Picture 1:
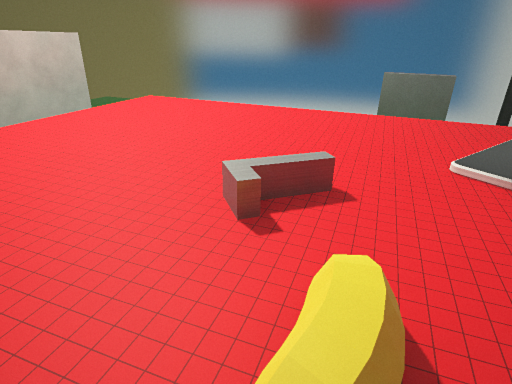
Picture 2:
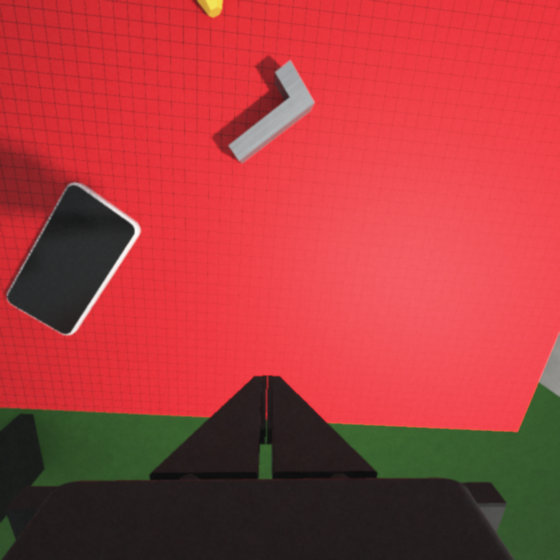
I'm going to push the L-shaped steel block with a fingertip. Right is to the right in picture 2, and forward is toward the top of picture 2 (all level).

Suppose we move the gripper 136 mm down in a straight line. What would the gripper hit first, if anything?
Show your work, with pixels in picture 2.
Path of the gripper's tip: (267, 381) to (269, 282)
Height above the table: 180 mm to 44 mm
Nothing is in the way.
Answer: Nothing
